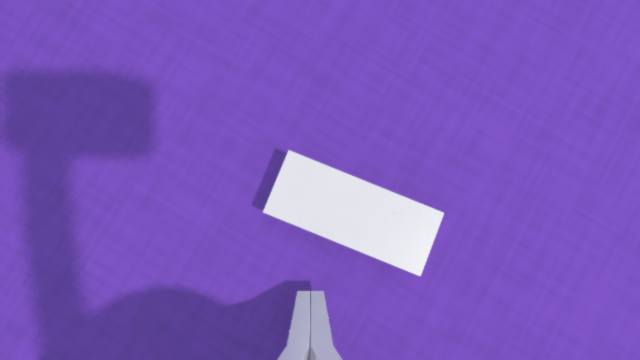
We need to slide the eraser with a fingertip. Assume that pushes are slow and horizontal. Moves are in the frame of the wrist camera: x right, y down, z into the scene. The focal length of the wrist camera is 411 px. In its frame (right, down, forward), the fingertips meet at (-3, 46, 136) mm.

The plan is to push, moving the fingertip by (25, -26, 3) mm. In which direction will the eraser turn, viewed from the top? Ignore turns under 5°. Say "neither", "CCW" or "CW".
CCW
